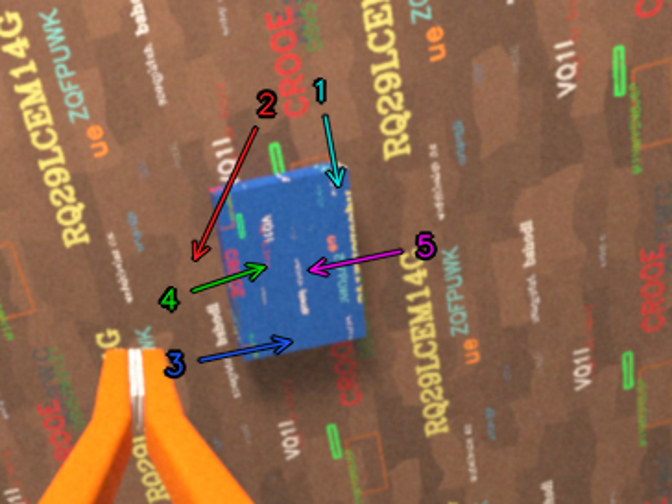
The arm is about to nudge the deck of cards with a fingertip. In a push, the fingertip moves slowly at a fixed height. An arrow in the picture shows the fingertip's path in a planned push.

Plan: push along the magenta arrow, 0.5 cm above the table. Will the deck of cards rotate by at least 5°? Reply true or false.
true
